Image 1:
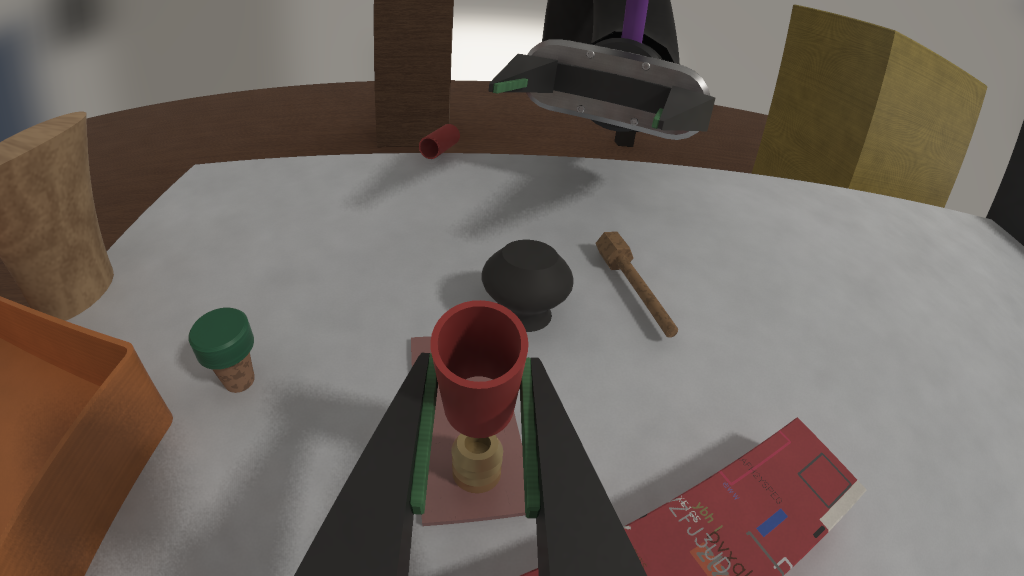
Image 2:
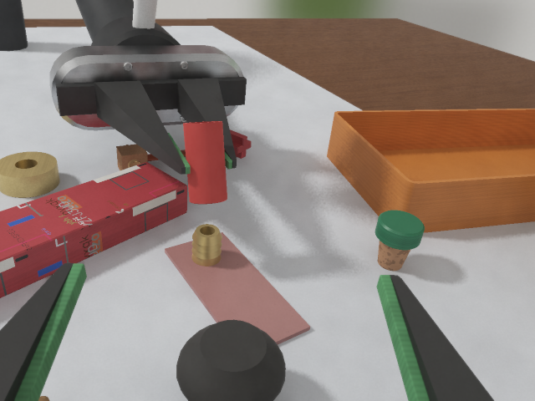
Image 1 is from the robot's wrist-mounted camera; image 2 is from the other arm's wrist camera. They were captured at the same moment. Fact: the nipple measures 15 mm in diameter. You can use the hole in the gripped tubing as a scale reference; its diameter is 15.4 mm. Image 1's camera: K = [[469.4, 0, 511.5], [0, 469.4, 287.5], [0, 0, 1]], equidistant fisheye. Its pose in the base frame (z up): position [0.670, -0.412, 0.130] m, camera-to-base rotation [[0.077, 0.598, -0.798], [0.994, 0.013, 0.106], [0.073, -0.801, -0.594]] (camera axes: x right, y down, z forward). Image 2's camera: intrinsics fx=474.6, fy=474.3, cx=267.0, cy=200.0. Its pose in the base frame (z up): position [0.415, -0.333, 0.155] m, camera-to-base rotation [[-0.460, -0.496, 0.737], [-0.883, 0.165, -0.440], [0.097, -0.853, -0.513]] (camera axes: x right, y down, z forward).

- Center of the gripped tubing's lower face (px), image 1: [479, 404]
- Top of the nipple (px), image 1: [477, 442]
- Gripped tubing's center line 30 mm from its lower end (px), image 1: [479, 357]
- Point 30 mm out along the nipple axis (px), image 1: [480, 371]
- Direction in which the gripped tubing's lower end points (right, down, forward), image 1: [-0.06, 0.53, 0.84]
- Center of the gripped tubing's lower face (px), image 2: [208, 200]
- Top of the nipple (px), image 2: [207, 230]
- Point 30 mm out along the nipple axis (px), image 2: [209, 177]
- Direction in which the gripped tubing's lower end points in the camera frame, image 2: [0.05, 0.98, 0.20]
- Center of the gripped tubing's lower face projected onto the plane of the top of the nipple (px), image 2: [207, 230]
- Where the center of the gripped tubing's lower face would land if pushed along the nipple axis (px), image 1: [477, 443]
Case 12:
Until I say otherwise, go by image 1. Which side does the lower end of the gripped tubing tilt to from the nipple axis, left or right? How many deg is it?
Right, 0.6°
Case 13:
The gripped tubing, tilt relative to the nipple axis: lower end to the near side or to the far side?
Far side
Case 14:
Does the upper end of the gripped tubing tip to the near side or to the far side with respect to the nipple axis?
Near side
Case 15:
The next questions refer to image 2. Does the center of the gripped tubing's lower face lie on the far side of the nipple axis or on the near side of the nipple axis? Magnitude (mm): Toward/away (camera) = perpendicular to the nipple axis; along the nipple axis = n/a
0.0 mm
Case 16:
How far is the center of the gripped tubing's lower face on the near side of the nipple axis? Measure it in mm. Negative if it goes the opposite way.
0.0
